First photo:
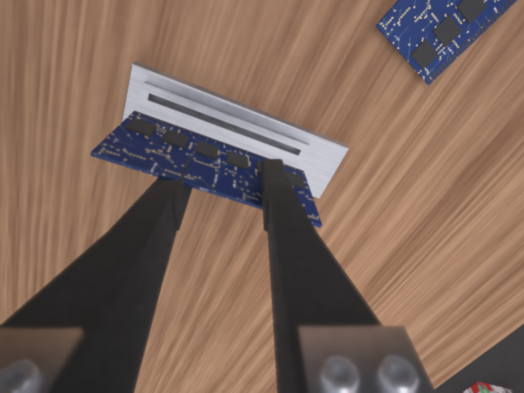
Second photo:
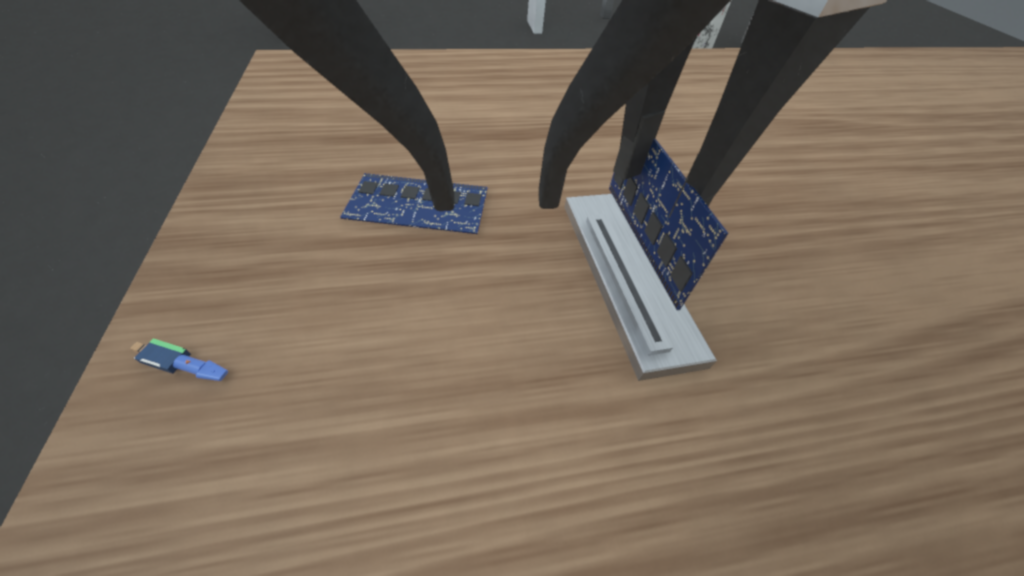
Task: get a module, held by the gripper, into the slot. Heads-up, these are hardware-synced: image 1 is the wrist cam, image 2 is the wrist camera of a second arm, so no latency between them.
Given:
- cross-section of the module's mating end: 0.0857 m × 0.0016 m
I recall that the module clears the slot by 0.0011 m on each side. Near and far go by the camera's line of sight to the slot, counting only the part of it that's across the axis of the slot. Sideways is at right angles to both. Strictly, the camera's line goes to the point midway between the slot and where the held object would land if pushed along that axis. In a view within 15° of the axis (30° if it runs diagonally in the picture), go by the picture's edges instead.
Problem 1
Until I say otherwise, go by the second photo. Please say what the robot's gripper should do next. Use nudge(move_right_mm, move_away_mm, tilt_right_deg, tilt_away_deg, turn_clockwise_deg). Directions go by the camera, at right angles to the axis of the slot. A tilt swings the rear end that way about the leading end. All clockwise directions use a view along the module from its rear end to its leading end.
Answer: nudge(-0.7, 0.1, 0, 0, 0)
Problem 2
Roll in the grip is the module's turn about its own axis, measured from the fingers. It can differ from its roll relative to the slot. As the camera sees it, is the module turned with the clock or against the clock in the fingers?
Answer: with
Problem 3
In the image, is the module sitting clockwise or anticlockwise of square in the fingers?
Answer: clockwise
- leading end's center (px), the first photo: [224, 143]
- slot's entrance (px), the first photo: [228, 126]
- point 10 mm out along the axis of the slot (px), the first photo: [227, 132]
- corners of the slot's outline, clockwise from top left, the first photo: [149, 93], [301, 150], [298, 155], [147, 100]
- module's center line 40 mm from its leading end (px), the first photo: [217, 185]
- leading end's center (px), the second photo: [639, 241]
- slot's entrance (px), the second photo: [625, 273]
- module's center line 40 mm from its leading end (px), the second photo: [667, 174]
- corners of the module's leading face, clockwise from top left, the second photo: [609, 191], [612, 191], [677, 306], [674, 307]
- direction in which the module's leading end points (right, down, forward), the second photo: [-0.06, 0.65, 0.76]
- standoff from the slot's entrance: 24 mm
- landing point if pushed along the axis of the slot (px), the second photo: [626, 273]
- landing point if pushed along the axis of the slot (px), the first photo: [227, 126]
